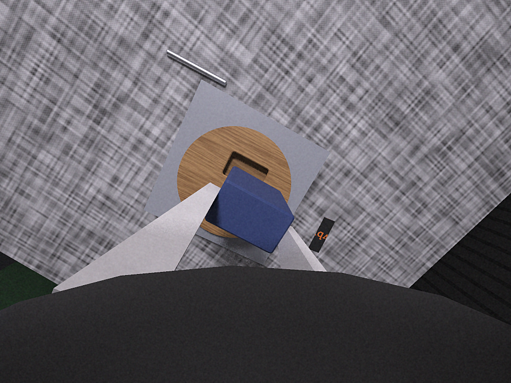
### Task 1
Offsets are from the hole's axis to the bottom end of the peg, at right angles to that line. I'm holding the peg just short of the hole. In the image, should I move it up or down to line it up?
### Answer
up
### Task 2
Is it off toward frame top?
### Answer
No
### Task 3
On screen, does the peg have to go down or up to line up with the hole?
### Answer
Up
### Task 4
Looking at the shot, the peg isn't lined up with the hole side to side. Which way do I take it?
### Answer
Left
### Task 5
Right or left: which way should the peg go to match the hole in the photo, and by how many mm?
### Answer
Left, 3.1 mm
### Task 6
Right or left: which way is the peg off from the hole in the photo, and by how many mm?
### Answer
Right, 3.1 mm
